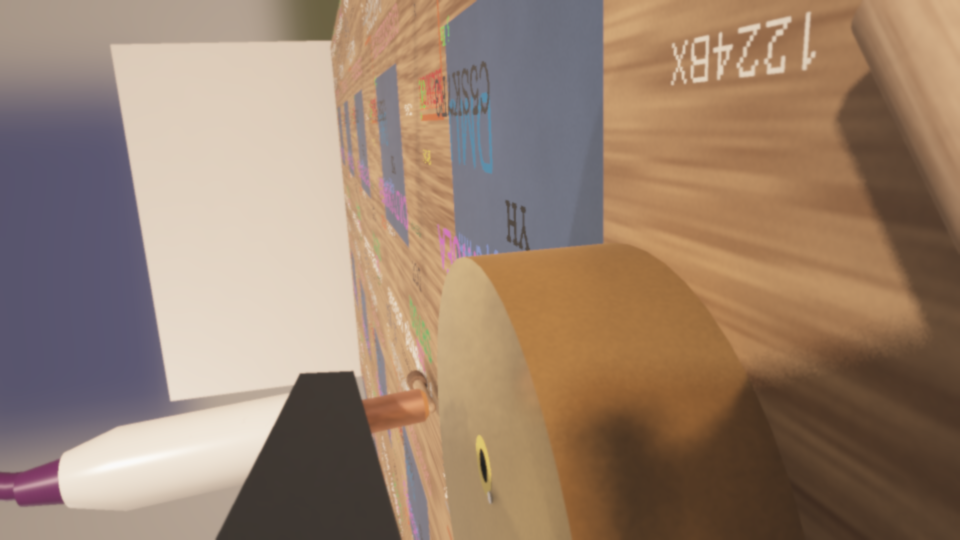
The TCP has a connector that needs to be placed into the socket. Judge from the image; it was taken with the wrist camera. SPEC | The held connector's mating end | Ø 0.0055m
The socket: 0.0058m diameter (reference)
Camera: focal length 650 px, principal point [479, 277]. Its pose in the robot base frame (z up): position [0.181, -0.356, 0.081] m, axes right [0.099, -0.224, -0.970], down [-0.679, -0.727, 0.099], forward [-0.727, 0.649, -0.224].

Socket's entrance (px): [483, 465]
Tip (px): [426, 403]
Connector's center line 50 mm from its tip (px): [86, 475]
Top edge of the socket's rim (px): [481, 448]
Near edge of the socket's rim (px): [487, 465]
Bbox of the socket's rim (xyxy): [479, 448, 488, 483]
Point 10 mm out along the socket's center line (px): [425, 475]
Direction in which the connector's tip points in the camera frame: [0.95, -0.15, 0.27]
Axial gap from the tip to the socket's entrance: 9 mm
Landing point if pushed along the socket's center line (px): [478, 396]

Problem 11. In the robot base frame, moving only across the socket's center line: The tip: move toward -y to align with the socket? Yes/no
Yes

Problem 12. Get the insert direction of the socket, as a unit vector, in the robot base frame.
[0.00, 0.00, -1.00]

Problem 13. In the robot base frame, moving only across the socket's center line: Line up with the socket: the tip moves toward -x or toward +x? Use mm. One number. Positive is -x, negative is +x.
9

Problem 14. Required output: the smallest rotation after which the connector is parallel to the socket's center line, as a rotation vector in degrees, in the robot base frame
[-4, 0, 0]

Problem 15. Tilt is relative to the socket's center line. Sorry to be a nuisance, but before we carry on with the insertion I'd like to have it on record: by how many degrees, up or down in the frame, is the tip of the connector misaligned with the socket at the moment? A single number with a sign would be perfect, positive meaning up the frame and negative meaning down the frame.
+3.8°

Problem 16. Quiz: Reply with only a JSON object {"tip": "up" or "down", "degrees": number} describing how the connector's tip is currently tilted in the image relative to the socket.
{"tip": "up", "degrees": 3.8}

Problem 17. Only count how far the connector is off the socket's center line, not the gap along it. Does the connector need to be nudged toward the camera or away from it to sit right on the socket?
Away from it

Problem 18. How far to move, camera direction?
4 mm away from the camera.

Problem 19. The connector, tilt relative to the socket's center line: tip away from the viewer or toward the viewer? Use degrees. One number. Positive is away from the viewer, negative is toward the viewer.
2.0

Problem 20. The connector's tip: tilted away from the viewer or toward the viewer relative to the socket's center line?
Away
